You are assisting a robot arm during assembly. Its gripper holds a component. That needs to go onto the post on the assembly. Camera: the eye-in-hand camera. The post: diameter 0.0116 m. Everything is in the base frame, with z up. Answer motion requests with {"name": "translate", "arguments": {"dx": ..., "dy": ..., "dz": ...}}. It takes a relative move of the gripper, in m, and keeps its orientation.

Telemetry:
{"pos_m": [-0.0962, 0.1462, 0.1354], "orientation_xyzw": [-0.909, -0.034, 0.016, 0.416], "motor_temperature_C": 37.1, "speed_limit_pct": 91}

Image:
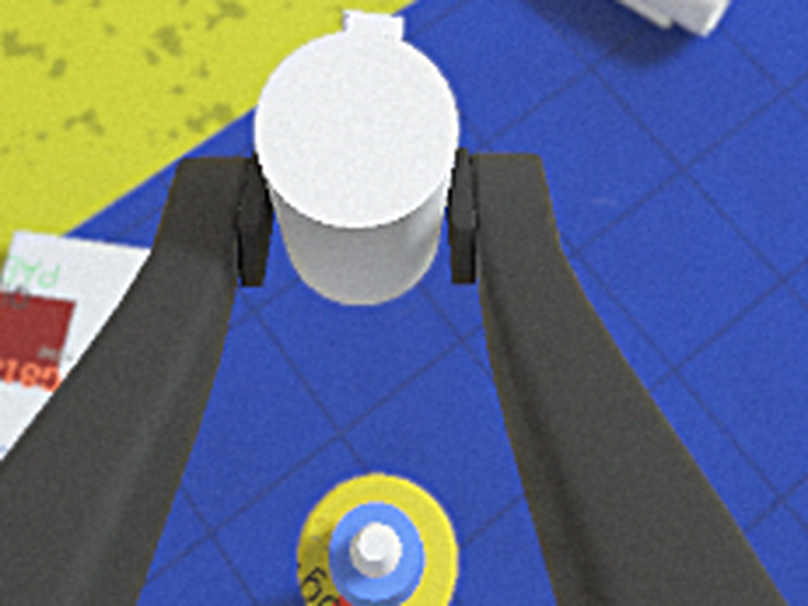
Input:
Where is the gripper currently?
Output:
[-0.0962, 0.1462, 0.1354]
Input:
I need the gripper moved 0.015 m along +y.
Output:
{"name": "translate", "arguments": {"dx": 0.0000, "dy": 0.0150, "dz": 0.0000}}
